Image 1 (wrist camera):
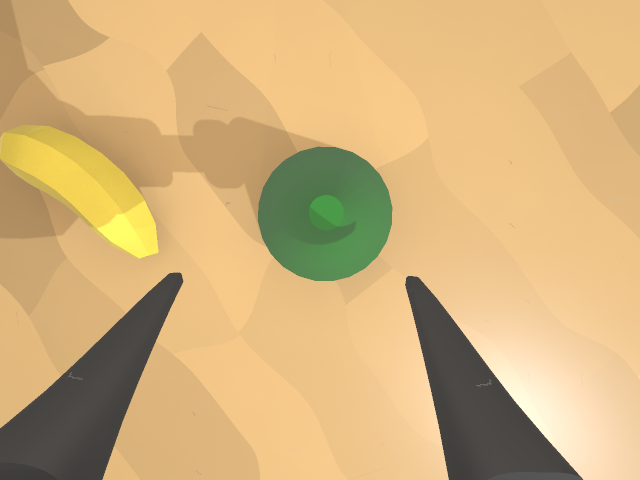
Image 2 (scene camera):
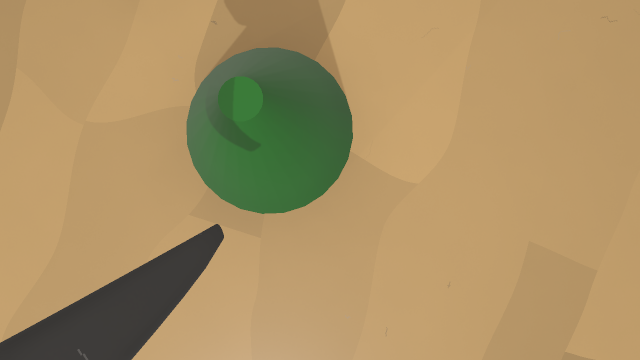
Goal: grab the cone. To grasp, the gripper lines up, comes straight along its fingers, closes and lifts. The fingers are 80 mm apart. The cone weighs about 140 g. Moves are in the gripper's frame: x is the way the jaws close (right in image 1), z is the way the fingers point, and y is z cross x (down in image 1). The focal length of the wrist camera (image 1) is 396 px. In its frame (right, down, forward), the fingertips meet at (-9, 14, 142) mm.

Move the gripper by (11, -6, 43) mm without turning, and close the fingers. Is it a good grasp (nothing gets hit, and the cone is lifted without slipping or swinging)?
Yes

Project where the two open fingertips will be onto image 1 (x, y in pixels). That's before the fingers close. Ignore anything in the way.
(233, 206) and (415, 209)

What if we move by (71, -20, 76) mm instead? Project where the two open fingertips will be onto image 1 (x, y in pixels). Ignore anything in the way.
(367, 150) and (530, 152)

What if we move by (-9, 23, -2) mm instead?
(169, 327) and (376, 331)

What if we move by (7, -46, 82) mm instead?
(233, 90) and (403, 92)

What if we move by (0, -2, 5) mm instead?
(186, 264) and (403, 267)

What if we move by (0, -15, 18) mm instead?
(189, 218) and (402, 221)

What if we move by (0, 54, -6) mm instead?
(201, 387) and (391, 391)

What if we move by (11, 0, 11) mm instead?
(220, 259) and (430, 262)
